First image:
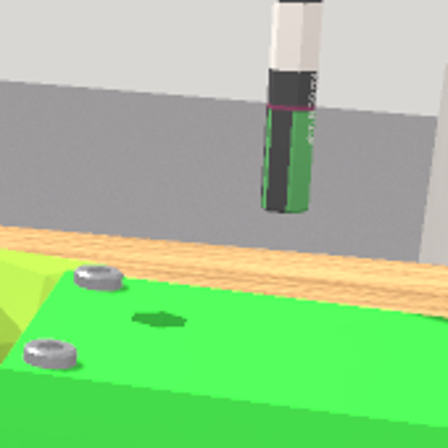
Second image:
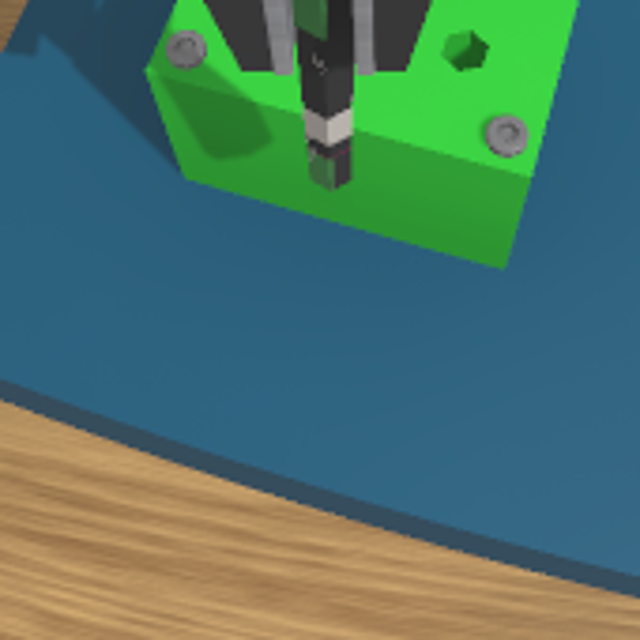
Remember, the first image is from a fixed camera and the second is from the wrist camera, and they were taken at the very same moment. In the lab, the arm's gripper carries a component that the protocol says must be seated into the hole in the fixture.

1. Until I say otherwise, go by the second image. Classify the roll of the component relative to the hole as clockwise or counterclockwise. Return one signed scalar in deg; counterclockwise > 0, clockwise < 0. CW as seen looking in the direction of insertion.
17
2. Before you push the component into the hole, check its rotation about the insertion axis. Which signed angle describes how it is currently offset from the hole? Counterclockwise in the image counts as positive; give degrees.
+17°
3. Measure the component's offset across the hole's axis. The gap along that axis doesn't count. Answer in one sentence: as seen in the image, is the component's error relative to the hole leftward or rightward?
Its error is leftward.
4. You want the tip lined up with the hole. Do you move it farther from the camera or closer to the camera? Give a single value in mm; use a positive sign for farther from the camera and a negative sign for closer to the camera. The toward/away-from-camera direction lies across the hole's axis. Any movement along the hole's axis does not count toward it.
27
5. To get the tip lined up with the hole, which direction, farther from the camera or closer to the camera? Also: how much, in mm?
Farther, 27 mm
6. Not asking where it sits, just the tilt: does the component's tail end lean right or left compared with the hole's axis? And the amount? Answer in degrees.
Right, 2°
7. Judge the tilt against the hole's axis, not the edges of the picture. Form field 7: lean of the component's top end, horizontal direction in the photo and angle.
Right, 2°
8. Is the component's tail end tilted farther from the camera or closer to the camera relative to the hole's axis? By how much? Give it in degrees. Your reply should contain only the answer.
Closer, 6°
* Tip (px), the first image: (284, 210)
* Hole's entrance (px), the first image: (159, 319)
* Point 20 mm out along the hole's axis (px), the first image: (174, 175)
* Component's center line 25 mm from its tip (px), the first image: (295, 35)
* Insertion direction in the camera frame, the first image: [-0.06, 0.94, 0.33]
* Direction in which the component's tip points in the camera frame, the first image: [-0.03, 0.97, 0.23]
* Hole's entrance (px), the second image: (465, 50)
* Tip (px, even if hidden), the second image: (331, 169)
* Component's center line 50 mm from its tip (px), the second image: (324, 21)
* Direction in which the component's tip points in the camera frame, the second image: [-0.03, 0.34, 0.94]
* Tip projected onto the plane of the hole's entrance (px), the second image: (333, 195)
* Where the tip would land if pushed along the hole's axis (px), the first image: (276, 273)
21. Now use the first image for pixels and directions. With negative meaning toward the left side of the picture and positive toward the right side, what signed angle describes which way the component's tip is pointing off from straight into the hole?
+3°
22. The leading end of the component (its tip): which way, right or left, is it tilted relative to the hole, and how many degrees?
Right, 3°
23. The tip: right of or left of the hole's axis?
Right
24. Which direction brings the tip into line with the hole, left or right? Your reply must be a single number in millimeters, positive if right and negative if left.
-15
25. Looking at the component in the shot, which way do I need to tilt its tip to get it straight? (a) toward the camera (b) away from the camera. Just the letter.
b
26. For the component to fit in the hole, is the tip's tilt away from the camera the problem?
No
